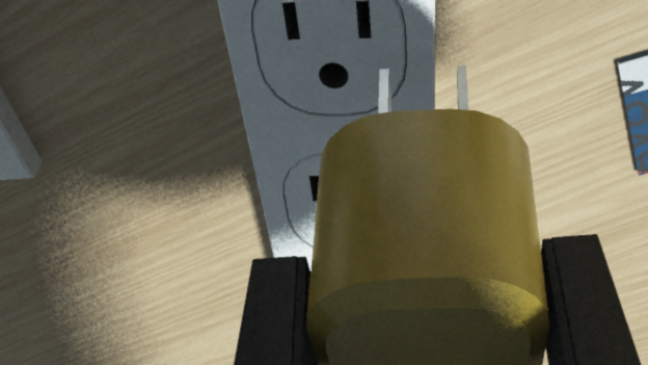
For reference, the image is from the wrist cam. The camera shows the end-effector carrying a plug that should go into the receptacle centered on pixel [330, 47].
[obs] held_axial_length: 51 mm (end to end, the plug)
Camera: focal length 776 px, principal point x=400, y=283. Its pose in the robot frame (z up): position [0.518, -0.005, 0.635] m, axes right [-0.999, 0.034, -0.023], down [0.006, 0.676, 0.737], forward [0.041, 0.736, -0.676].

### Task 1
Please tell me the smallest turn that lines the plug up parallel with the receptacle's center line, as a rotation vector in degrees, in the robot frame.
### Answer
[8, 1, 0]
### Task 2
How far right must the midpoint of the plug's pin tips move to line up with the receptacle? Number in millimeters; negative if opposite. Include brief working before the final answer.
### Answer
Leading end at x=424, y=103, receptacle at x=330, y=47
Gap along the axis ≈ 11.0 mm
Pushed straight in, it lands at x=425, y=68
Its miss has a component of 96.0 px right
Scale that way ≈ 5.53 px/mm
Offset = 96.0 / 5.53 = 17.4 mm
Final answer: -17.4
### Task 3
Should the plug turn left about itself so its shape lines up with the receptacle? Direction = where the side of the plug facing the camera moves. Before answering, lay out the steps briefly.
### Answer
Across its leading end, its midline runs from x=384, y=105 to x=465, y=101
Matched to the receptacle, that would run from x=383, y=104 to x=465, y=102
So it's rolled about 2° left
Final answer: No
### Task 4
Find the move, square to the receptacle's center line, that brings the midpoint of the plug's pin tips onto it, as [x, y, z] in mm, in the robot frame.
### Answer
[16.9, -4.6, 0.0]
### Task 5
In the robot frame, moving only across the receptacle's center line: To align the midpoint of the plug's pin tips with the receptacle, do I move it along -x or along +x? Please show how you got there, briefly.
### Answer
Move right ≈ -17.4 mm, along [-0.99, 0.13, 0.00]
Move farther from the camera ≈ -2.5 mm, along [0.13, 0.99, 0.00]
x: -17.4 × -0.99 + -2.5 × 0.13 = 16.9 mm
Final answer: +x
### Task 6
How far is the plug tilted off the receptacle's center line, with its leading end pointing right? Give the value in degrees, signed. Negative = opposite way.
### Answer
-2
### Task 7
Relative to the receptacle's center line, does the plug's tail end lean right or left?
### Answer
Right
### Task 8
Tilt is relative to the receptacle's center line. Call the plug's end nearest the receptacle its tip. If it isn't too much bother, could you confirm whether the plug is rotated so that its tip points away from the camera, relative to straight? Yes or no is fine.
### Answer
No
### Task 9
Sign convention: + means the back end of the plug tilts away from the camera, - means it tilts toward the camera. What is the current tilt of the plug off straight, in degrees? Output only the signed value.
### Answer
+8
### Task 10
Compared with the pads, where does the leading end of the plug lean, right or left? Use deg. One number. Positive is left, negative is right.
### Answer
-3
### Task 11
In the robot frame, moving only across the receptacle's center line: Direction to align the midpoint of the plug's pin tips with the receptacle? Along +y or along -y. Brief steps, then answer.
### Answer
Move right ≈ -17.4 mm, along [-0.99, 0.13, 0.00]
Move farther from the camera ≈ -2.5 mm, along [0.13, 0.99, 0.00]
y: -17.4 × 0.13 + -2.5 × 0.99 = -4.7 mm
Final answer: -y
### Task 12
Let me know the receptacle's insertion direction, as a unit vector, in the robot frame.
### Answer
[0.00, 0.00, -1.00]
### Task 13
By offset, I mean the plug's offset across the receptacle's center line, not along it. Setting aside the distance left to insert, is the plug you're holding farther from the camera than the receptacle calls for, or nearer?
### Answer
Farther
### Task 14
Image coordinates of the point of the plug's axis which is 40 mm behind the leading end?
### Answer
x=427, y=297
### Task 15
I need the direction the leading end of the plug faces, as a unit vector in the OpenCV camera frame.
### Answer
[0.01, -0.83, 0.56]
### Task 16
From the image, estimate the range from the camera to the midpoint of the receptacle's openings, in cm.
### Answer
14.6 cm
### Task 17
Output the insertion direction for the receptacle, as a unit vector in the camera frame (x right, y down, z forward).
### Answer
[0.02, -0.74, 0.68]
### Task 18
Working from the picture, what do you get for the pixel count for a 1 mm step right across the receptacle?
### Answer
5.6
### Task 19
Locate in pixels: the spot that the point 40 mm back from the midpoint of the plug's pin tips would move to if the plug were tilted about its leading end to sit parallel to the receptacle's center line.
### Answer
x=424, y=271
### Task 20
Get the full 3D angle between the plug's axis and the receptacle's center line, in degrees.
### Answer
8°
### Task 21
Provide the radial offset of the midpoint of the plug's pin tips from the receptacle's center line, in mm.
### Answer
17.5 mm
